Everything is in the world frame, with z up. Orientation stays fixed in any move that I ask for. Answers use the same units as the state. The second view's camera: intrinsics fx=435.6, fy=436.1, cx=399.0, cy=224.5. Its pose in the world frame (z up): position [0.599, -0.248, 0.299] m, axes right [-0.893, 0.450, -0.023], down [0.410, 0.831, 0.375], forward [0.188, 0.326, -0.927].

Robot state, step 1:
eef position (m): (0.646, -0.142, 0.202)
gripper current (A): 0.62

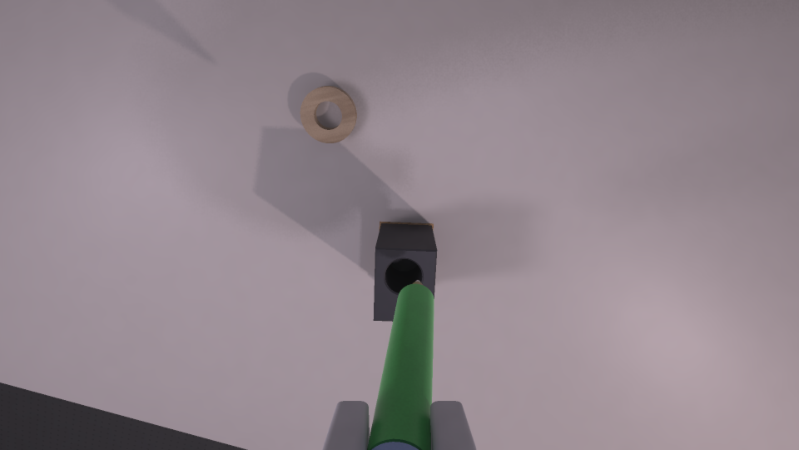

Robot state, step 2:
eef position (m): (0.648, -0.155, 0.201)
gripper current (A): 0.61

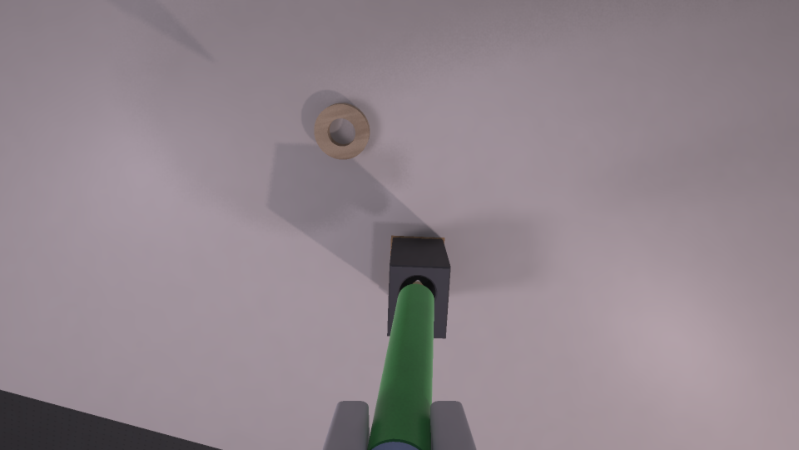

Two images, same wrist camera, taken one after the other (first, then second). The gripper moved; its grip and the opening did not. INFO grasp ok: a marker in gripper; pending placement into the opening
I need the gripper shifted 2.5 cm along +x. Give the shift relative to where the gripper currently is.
(0.025, 0.000, 0.000)

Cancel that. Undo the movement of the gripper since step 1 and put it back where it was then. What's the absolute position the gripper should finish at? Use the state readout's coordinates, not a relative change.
(0.646, -0.142, 0.202)

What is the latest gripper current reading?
0.61 A
